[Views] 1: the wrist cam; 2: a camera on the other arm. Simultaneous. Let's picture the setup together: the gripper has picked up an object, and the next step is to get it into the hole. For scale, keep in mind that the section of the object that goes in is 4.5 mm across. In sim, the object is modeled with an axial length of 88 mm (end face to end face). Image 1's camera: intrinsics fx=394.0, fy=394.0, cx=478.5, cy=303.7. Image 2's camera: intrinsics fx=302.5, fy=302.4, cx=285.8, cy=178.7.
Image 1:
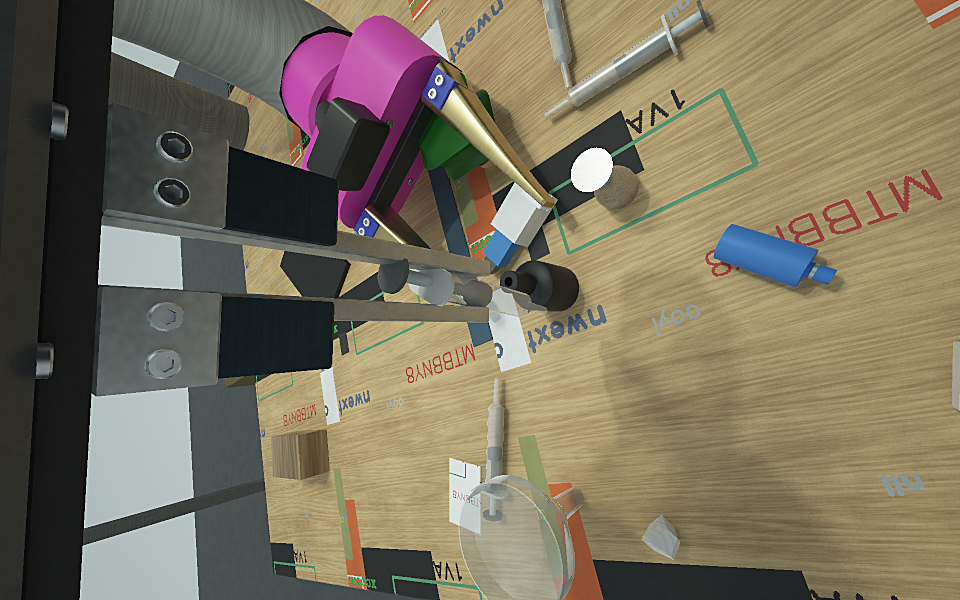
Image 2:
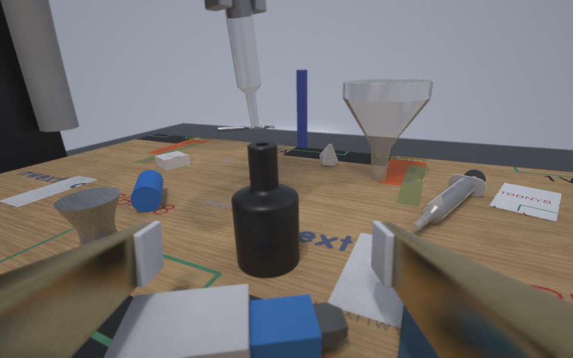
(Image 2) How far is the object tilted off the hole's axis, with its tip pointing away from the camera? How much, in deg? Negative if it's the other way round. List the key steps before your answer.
If it were straight, the object would be seen about 79° from end-on
It's seen about 76° from end-on
Its rear end leans 79 - 76 = 3° towards the camera, so its tip points away from the camera
So: 3

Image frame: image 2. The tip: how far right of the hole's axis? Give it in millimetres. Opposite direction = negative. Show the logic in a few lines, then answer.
Tip at (255, 128), hole at (262, 144)
Gap along the axis ≈ 1.3 mm
Pushed straight in, it lands at (255, 131)
Its miss has a component of 5.6 px left
Scale that way ≈ 2.4 px/mm
Offset = 5.6 / 2.4 = 2.3 mm
So: -2.3

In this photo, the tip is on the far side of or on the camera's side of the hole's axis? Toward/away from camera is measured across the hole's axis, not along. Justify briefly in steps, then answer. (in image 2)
Image 2: tip at (255, 128), hole at (262, 144)
Image 1: tip at (543, 310), hole at (508, 281)
Let g be the gap along the axis, d the offset away from image 2's camera, and s the offset to the right in image 2
s ≈ -2.3 mm
In image 2 it looks 7.4 mm out along the axis: 0.97 g + 0.24 d = 7.4
In image 1 it looks -18.1 mm out along the axis: 0.59 g - 0.7 d + 0.41 s = -18.1
Solving: g = 1.3 mm, d = 25.6 mm
So: Far side
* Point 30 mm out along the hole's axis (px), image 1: (468, 275)
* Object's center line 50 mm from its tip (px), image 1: (474, 293)
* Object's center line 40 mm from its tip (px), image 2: (241, 31)
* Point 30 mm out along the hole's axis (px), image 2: (257, 59)
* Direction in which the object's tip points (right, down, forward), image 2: [0.10, 0.91, 0.41]
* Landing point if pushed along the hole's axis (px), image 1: (545, 310)

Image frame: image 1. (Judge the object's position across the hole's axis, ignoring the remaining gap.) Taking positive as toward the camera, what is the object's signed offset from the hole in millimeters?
+22.7 mm
